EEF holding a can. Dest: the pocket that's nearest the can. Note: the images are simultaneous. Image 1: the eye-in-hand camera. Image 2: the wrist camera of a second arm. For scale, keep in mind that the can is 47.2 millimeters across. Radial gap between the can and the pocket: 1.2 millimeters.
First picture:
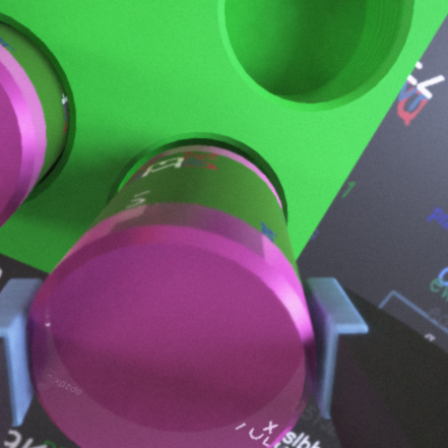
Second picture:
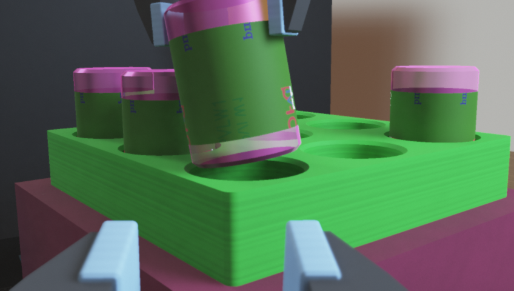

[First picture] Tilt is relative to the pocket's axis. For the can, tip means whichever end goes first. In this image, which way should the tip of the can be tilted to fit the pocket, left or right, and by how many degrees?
Left, 10 degrees
